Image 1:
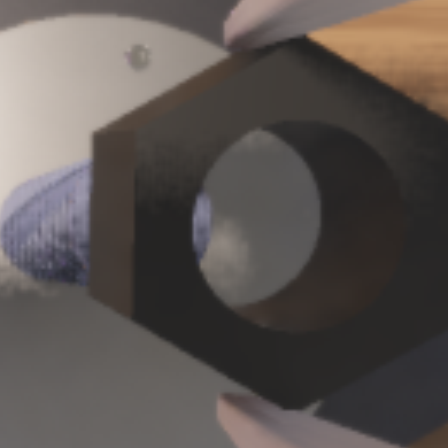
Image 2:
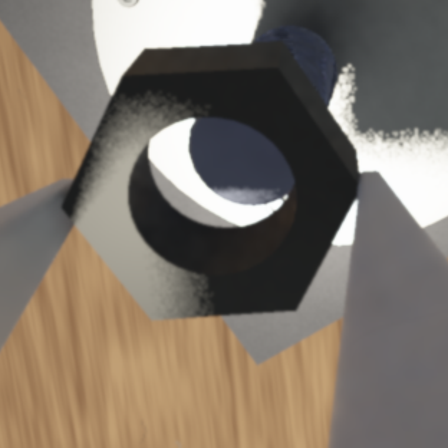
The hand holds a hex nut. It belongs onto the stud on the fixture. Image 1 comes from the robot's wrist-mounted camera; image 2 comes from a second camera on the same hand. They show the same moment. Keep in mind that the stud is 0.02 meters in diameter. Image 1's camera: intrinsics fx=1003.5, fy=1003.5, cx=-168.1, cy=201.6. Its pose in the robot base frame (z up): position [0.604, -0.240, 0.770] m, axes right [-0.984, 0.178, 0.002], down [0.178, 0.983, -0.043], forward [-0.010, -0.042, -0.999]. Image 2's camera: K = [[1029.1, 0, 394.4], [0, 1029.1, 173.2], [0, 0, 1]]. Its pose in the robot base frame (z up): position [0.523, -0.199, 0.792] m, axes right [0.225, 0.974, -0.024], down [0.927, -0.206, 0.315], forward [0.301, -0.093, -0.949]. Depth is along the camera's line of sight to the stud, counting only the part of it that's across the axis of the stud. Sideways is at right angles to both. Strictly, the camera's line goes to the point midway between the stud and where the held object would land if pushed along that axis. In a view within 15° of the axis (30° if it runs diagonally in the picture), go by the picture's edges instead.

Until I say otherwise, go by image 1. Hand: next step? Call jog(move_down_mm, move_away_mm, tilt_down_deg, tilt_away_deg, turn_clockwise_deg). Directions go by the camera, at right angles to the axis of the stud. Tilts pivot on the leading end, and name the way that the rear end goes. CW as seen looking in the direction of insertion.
jog(-0.3, -4.5, -5, 1, 0)
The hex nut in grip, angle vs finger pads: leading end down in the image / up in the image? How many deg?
Up, 3 degrees
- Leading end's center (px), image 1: (230, 215)
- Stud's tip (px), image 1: (141, 220)
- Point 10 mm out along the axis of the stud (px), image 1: (166, 218)
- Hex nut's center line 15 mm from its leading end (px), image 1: (289, 225)
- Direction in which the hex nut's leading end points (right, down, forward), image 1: [0.00, -0.05, 1.00]
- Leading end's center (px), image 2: (224, 157)
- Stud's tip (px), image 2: (248, 150)
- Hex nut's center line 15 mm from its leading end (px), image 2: (214, 193)
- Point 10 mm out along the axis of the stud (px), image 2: (237, 170)
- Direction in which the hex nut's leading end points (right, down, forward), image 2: [-0.07, -0.31, 0.95]
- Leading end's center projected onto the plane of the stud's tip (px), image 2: (245, 122)
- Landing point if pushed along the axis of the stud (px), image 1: (175, 219)
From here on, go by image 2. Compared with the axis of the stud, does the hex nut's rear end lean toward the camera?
Yes
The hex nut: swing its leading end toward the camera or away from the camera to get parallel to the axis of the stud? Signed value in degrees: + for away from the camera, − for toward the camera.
-3
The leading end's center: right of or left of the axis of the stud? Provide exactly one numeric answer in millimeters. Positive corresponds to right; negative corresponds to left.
-3
